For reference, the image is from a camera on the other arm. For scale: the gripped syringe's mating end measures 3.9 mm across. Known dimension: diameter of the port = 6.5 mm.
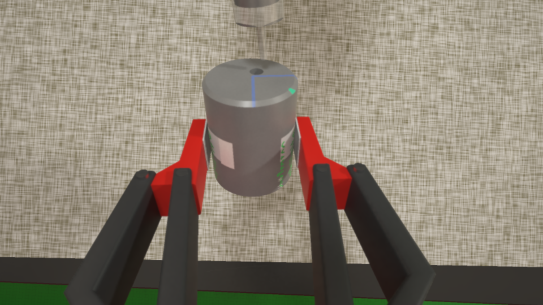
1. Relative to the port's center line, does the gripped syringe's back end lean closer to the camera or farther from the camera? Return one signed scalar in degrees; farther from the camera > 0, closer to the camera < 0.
0
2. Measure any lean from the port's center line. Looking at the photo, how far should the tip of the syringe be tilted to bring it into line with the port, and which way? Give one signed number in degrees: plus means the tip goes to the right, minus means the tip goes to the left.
-6°
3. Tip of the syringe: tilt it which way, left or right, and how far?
6° to the left
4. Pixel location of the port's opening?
x=256, y=71
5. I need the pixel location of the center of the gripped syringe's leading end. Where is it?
x=263, y=58
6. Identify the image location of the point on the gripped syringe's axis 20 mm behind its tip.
x=258, y=12
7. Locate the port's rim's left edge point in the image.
x=249, y=71
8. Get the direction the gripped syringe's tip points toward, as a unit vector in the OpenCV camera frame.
[0.09, 0.75, 0.65]
